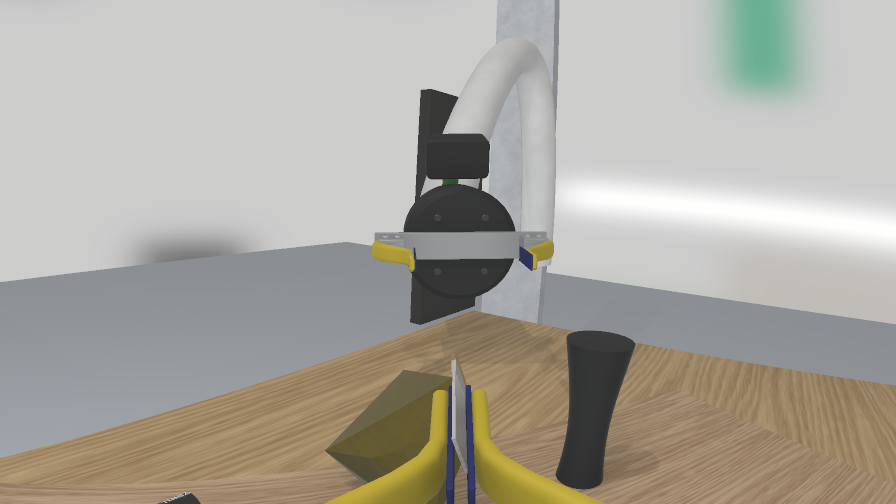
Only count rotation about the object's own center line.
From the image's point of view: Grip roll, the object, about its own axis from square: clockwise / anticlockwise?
anticlockwise
